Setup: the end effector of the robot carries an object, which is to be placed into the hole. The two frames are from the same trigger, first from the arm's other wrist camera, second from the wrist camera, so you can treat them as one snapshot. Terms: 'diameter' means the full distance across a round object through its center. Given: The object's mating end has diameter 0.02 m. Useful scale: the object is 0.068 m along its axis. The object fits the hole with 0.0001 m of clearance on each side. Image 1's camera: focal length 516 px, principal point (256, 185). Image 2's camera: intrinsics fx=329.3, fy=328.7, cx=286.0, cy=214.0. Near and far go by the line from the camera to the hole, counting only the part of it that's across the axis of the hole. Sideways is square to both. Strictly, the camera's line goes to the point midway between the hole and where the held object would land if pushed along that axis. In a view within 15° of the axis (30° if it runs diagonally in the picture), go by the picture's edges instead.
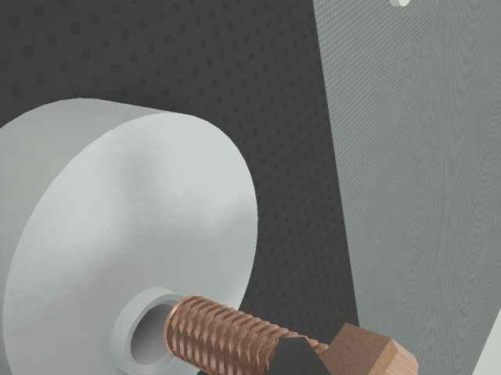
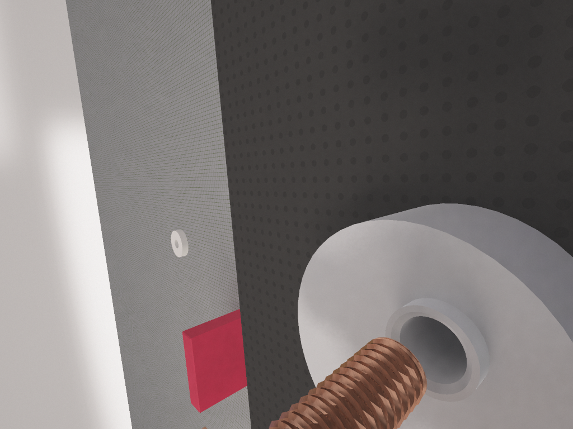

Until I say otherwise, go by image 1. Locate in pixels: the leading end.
(186, 324)

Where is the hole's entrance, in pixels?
(160, 336)

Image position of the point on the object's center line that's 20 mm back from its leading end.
(233, 346)

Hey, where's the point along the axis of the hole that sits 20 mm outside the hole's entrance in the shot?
(206, 361)

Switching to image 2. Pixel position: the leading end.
(396, 367)

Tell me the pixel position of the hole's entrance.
(427, 352)

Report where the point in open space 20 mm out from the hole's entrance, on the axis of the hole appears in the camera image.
(389, 385)

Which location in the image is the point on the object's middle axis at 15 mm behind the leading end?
(365, 397)

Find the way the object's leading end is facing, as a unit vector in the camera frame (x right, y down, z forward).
[0.74, -0.24, 0.63]

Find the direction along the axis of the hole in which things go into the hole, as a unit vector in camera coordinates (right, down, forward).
[0.75, -0.15, 0.64]

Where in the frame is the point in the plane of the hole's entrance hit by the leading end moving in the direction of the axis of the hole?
(409, 356)

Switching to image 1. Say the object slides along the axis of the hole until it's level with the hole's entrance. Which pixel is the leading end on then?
(168, 316)

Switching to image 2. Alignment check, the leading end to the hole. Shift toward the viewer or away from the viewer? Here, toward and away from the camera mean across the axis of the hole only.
Toward

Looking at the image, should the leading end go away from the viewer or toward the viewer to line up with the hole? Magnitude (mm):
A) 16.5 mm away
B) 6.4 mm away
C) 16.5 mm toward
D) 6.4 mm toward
D

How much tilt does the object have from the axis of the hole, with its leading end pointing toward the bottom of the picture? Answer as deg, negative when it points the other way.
-4

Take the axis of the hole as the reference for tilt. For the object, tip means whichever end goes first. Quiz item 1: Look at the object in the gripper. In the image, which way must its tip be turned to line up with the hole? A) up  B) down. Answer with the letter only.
B

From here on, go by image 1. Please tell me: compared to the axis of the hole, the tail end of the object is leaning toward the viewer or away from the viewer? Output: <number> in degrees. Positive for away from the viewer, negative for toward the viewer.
-5

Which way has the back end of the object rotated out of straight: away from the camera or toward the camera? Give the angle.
Toward the camera, 5°
